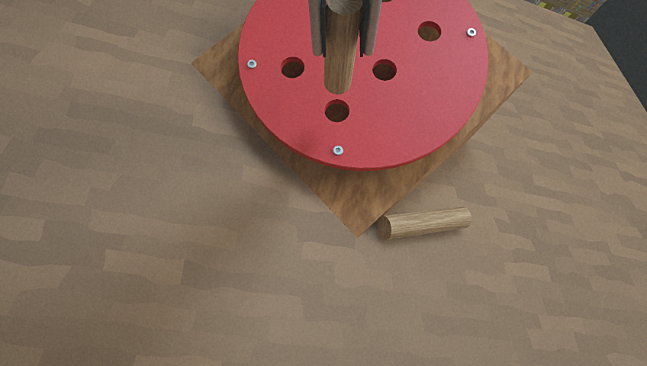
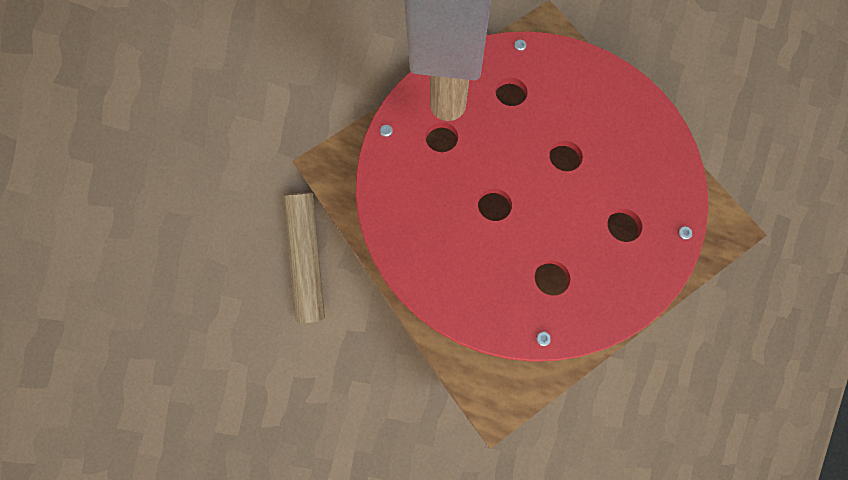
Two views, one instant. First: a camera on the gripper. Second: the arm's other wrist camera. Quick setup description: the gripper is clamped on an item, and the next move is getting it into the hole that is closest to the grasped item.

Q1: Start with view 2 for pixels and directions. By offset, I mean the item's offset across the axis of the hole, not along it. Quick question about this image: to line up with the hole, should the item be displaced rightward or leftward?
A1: It should be displaced leftward.

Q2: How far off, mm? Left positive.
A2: -1.9 mm

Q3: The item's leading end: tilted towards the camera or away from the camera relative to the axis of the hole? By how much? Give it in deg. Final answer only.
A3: away, 2°

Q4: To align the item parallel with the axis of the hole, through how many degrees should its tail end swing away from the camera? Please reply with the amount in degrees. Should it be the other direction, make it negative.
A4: 2

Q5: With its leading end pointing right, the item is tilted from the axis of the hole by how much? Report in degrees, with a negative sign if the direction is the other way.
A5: -1

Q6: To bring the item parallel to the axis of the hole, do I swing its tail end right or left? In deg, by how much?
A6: left, 1°
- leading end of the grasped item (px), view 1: [337, 82]
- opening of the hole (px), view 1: [336, 110]
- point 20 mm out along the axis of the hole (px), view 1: [337, 92]
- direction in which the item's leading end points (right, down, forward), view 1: [-0.02, 0.30, 0.95]
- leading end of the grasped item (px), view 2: [448, 104]
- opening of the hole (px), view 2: [441, 137]
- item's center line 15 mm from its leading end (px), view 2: [449, 82]
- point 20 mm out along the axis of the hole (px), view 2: [442, 112]
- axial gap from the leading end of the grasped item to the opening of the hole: 26.2 mm
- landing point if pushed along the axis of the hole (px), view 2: [446, 137]
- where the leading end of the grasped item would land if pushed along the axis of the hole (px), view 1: [336, 107]

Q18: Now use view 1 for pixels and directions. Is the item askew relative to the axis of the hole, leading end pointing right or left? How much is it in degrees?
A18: left, 2°

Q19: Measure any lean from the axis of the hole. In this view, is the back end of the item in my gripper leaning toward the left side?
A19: No
